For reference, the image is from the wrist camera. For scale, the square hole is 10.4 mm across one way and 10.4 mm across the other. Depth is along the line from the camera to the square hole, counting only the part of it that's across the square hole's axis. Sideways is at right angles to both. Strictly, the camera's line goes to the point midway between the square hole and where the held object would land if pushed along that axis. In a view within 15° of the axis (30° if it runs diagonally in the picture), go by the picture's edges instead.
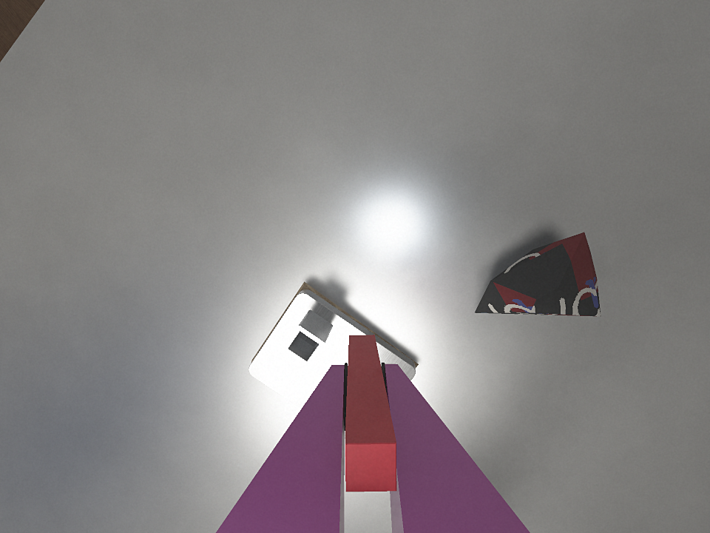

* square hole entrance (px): [303, 346]
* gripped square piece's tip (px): [361, 347]
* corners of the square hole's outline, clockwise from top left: [299, 331], [318, 344], [306, 361], [288, 348]
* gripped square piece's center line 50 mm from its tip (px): [366, 402]
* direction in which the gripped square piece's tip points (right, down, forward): [-0.01, -0.09, 1.00]
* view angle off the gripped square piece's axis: 17°
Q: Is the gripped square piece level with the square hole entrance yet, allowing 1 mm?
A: no
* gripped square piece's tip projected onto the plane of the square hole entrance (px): [366, 327]
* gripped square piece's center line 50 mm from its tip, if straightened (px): [344, 421]
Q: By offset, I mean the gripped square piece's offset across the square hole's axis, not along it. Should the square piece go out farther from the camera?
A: Yes
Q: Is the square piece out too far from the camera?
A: No
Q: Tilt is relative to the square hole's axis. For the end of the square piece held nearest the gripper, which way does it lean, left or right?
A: right
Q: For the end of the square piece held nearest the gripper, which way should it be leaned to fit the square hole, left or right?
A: left
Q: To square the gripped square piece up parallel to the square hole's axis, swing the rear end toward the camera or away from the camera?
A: away
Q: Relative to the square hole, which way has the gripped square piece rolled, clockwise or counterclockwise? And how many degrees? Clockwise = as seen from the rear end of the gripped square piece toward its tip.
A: counterclockwise, 35°
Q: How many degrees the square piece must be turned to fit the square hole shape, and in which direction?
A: 35° clockwise
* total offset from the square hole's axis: 30.8 mm
